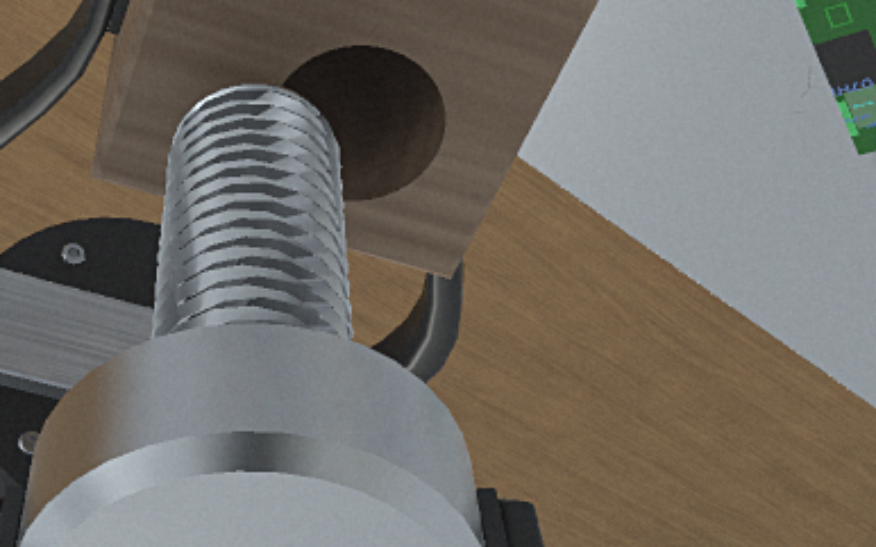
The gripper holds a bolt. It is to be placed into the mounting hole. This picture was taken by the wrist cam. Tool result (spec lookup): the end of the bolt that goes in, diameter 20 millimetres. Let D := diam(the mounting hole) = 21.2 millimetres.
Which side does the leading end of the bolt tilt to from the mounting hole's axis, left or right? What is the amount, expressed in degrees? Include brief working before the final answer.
Leading end at (253, 154)
50 mm back along its center line: (251, 448)
If it were straight, that would be at (251, 448)
The difference has a component of 0.0 px left
At about 11.17 px/mm, that's 0.0 / 11.17 = 0.0 mm
Its back end leans asin(0.0 / 50) = 0° that way
Answer: 0°
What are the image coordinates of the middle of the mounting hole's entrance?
(356, 126)
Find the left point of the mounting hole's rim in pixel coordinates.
(268, 131)
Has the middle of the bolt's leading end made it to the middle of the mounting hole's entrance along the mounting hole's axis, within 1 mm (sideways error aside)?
no
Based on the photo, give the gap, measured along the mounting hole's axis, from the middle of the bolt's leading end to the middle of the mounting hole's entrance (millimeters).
6.3 mm
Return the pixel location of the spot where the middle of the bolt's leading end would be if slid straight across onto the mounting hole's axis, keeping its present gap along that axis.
(359, 153)
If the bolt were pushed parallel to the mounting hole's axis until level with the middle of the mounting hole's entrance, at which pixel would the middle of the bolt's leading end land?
(254, 126)
